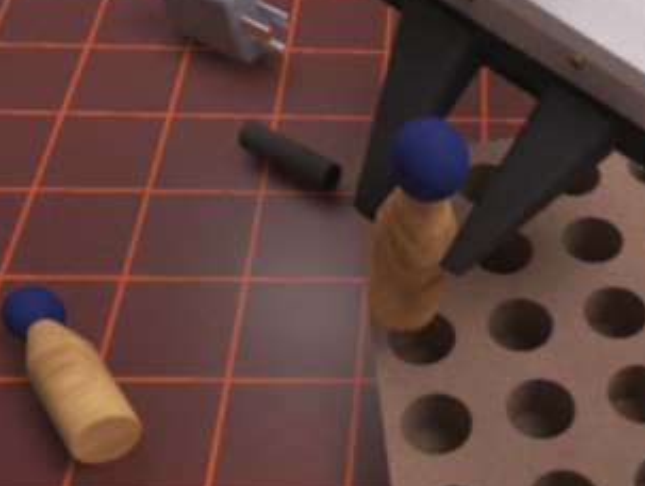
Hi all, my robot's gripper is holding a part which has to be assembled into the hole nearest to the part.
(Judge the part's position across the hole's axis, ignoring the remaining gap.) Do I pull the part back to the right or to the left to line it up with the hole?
right
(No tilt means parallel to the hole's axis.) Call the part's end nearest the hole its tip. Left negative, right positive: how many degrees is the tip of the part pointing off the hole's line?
-10°
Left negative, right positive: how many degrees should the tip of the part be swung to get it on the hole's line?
10°
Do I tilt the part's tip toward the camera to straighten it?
Yes.
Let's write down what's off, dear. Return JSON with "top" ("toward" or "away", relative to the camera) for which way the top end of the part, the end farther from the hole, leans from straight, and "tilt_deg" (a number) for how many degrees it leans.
{"top": "toward", "tilt_deg": 6}
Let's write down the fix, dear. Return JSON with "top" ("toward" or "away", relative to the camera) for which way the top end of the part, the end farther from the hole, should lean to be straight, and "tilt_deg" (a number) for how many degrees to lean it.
{"top": "away", "tilt_deg": 6}
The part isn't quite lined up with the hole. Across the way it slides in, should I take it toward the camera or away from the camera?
toward
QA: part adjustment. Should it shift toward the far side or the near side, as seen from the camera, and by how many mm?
Near side, 2.5 mm
